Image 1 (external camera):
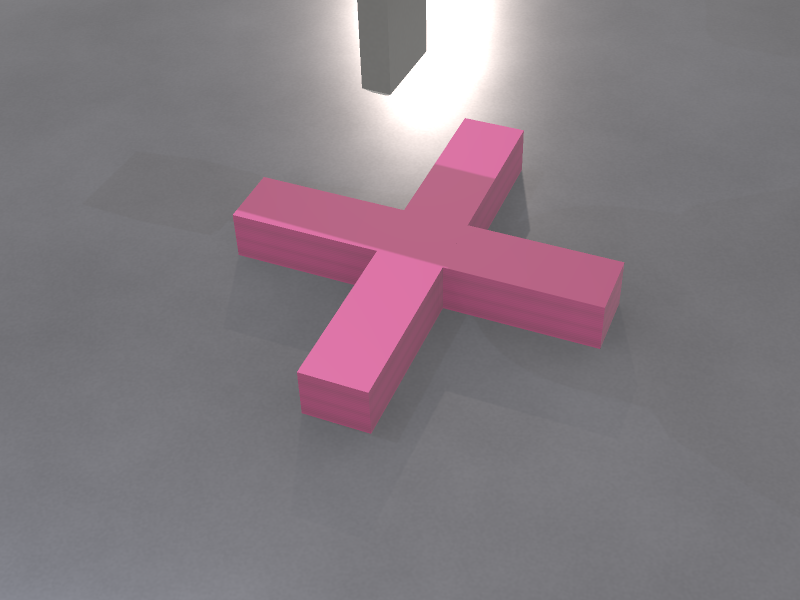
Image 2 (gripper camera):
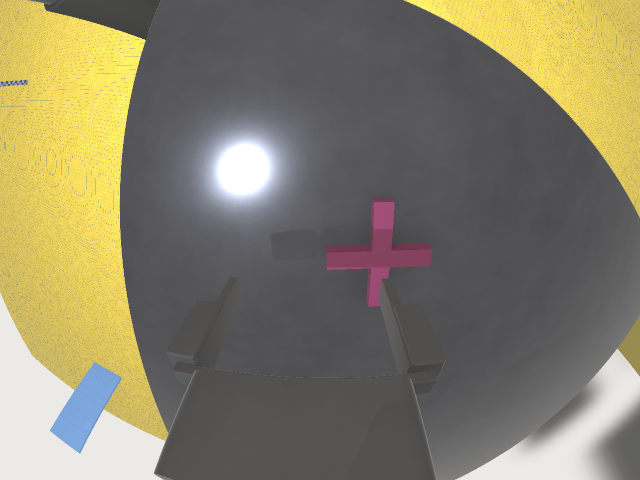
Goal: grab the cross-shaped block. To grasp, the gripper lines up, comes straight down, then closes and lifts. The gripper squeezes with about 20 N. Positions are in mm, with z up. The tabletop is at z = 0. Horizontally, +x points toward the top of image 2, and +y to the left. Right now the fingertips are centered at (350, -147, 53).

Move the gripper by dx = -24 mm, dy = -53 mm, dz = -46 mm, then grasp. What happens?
It's held firmly, and lifts cleanly.

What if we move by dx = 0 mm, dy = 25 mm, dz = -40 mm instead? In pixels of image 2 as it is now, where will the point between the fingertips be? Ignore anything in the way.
(281, 259)

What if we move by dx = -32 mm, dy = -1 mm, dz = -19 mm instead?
(313, 308)
